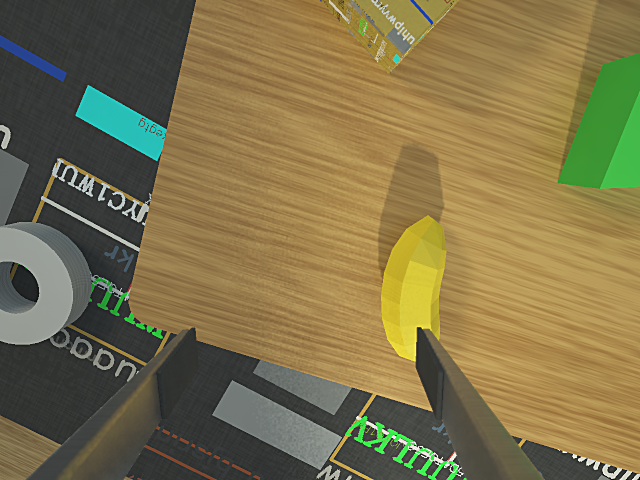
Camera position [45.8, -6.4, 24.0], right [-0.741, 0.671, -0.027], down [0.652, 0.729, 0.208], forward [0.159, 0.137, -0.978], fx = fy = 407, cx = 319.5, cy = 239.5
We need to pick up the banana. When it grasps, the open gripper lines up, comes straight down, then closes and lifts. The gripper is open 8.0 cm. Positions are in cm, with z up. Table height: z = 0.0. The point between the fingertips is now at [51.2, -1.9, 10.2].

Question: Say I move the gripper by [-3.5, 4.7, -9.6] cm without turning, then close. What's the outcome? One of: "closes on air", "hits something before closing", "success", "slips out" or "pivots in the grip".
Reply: success

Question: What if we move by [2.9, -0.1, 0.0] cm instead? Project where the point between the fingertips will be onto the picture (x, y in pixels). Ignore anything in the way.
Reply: [247, 393]

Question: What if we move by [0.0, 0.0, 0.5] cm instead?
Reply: [304, 354]
